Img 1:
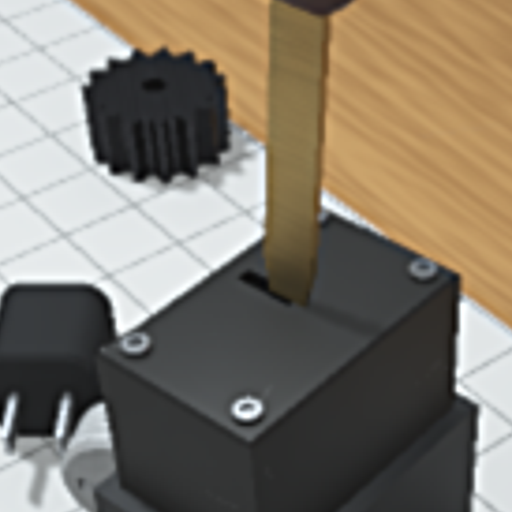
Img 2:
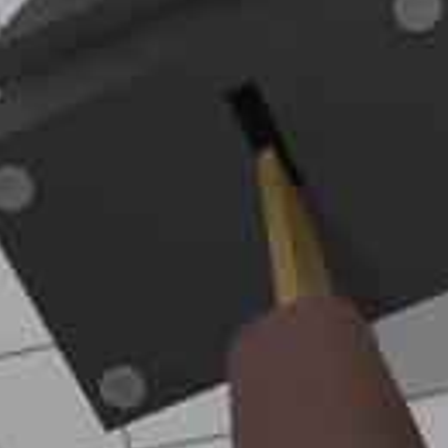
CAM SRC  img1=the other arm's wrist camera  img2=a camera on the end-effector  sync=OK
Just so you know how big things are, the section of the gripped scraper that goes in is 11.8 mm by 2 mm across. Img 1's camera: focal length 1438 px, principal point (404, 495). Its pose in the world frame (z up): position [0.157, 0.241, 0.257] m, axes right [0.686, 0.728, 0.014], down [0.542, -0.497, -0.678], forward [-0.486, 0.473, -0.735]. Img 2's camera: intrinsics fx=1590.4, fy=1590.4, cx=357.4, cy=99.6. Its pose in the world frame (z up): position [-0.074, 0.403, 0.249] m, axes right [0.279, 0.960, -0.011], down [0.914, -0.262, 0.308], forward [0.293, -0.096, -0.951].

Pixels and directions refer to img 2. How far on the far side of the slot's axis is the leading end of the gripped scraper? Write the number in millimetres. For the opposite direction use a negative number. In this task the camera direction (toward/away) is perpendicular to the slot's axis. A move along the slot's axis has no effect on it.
4.5
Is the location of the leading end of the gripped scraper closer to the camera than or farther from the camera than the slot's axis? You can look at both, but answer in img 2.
farther
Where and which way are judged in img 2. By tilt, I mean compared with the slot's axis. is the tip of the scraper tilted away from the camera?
yes
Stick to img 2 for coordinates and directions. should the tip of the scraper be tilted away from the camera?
no
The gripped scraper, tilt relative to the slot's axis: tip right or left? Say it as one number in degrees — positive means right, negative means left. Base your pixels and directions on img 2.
-5.8
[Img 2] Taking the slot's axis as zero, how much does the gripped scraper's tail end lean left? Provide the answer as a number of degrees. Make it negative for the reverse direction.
-5.8
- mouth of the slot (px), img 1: (268, 287)
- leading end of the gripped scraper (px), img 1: (288, 297)
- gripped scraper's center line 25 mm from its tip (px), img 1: (293, 182)
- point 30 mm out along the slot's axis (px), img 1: (259, 156)
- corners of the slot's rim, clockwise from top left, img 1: (236, 278), (249, 268), (300, 296), (288, 306)
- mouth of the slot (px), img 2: (265, 138)
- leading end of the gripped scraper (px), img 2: (284, 179)
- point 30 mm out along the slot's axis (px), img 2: (244, 241)
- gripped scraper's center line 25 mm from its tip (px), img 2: (298, 253)
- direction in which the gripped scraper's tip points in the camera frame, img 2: [-0.10, -0.25, 0.96]
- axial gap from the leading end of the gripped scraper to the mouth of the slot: 0.3 mm
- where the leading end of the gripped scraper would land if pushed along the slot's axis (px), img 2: (284, 179)
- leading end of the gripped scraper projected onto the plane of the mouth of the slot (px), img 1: (288, 298)
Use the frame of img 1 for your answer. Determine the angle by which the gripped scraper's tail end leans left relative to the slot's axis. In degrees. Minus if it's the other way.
-4.8
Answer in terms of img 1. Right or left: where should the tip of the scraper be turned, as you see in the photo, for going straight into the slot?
right
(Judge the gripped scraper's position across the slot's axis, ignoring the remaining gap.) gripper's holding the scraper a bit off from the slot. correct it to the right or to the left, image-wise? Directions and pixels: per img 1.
to the left
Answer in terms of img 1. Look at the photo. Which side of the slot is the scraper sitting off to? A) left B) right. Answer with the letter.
B
